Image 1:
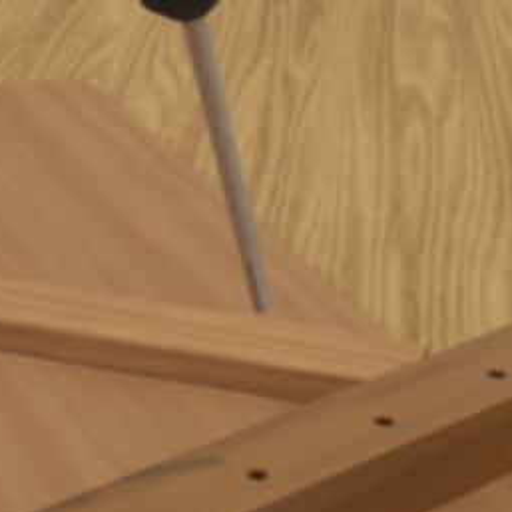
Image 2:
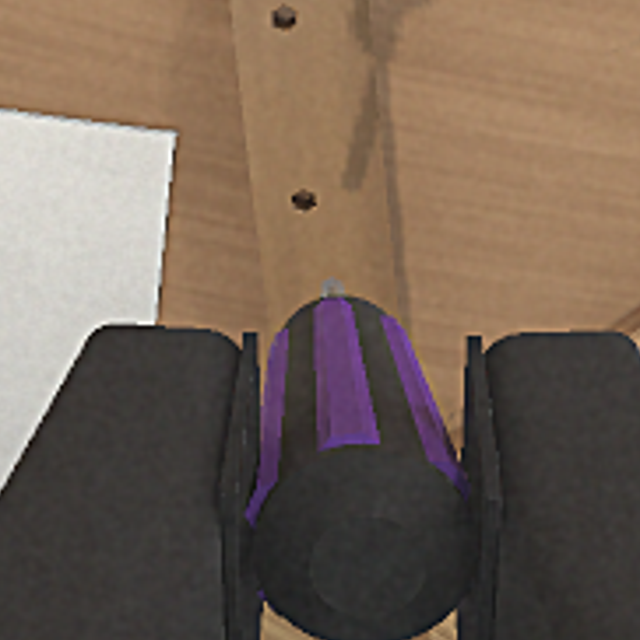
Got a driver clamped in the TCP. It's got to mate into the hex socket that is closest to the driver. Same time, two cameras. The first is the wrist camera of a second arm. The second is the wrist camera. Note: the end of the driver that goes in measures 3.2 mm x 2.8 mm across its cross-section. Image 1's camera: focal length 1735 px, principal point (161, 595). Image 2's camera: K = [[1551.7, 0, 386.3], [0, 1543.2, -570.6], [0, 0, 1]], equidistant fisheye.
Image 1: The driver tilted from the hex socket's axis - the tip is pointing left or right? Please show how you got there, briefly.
Tip at (263, 307)
30 mm back along its center line: (220, 132)
If it were straight, that would be at (280, 101)
The difference has a component of 56.1 px left
At about 7.55 px/mm, that's 56.1 / 7.55 = 7.4 mm
Its rear end leans asin(7.4 / 30) = 14° that way, so its tip points right
=> right

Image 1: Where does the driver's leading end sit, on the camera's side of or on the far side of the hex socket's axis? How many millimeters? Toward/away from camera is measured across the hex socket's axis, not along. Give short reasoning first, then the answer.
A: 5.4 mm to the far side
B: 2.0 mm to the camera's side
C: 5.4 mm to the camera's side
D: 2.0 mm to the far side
Image 1: tip at (263, 307), hex socket at (258, 474)
Image 2: tip at (332, 288), hex socket at (304, 201)
Let g be the gap along the axis, d the offset away from image 1's camera, and s the offset to the right in image 1
s ≈ -1.4 mm
In image 1 it looks 23.9 mm out along the axis: 0.87 g + 0.49 d = 23.9
In image 2 it looks 2.4 mm across the axis (right is positive): 0.69 d - 0.72 s = 2.4
Solving: g = 26.3 mm, d = 2.0 mm
=> D

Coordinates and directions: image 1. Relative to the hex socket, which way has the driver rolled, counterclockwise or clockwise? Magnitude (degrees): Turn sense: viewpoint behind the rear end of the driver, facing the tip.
Can't tell exactly from this view: probably between 21° clockwise and 18° counterclockwise. I'd look again from closer, or from another side.

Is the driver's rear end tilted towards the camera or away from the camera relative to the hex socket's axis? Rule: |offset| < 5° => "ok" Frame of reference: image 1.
towards

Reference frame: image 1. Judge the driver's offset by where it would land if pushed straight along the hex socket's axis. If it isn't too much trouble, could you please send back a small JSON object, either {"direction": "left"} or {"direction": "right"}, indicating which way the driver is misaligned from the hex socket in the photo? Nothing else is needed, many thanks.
{"direction": "left"}

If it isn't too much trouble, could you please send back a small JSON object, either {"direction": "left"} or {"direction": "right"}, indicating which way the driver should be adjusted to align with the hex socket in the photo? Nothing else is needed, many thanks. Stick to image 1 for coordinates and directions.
{"direction": "right"}
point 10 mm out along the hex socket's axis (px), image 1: (263, 415)
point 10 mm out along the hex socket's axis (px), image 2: (307, 231)
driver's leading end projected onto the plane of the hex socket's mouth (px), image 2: (321, 202)
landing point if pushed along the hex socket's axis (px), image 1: (249, 467)
